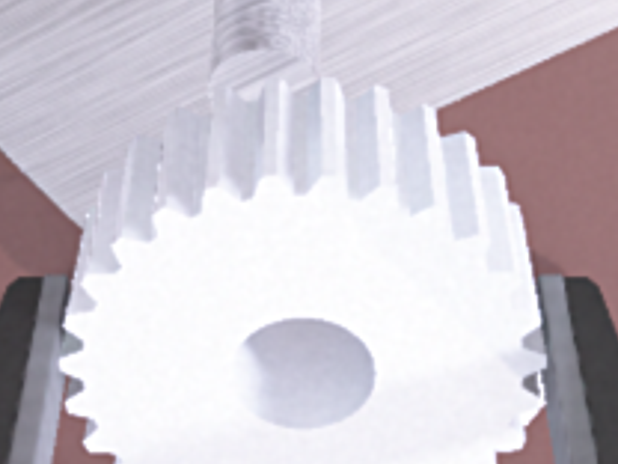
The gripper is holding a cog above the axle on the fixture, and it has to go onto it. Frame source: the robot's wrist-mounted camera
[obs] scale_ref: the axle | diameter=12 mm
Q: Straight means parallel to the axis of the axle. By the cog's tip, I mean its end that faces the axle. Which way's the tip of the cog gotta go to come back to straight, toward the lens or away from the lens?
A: Toward

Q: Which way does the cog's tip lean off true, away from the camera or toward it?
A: Away

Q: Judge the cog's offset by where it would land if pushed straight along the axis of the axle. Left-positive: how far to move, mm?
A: 4 mm

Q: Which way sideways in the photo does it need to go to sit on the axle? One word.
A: left

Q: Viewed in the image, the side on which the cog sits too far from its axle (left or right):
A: Right
